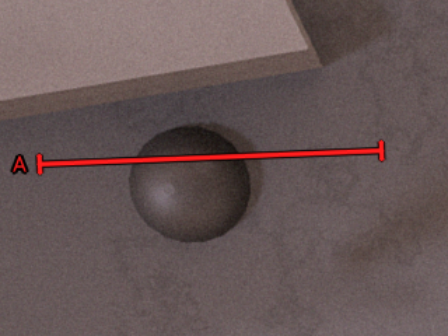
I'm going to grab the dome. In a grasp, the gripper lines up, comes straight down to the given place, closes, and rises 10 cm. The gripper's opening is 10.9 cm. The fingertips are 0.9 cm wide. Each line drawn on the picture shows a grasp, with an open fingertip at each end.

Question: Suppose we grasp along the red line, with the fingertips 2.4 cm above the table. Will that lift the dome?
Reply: No.
